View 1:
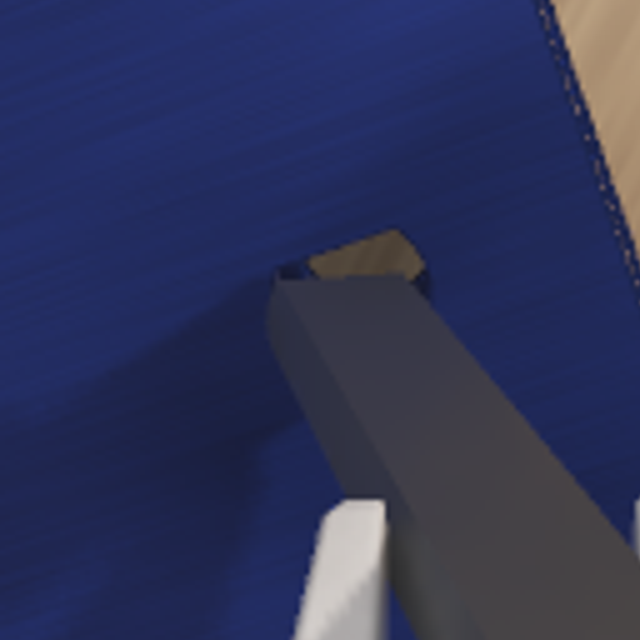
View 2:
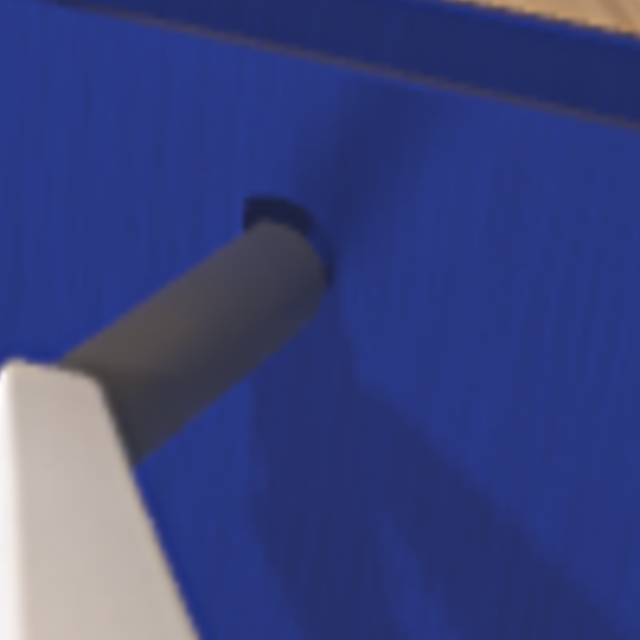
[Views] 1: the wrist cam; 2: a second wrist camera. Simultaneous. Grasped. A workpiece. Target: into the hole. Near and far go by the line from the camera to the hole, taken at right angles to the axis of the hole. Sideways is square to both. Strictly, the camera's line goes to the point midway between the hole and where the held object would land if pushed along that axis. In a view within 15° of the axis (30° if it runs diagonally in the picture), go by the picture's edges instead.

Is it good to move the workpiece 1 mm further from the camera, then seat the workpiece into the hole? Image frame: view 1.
Not yet. That move goes the wrong way. Swing the workpiece's tail end 11 degrees to the left and 7 degrees further from the camera, pivoting on its leading end. Turn it 19 degrees anticlockwise, as seen from its tail end. Move the workpiece 1 mm nearer to the camera. Then push it straight in.
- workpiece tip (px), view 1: [342, 319]
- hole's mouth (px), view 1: [350, 292]
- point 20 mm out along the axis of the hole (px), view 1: [329, 379]
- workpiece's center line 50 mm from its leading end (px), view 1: [482, 534]
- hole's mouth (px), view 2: [273, 254]
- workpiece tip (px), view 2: [266, 280]
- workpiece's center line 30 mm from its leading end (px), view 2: [139, 376]
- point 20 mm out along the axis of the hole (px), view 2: [186, 360]
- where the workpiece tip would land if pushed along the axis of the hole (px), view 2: [281, 262]
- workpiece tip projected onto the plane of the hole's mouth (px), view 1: [346, 304]
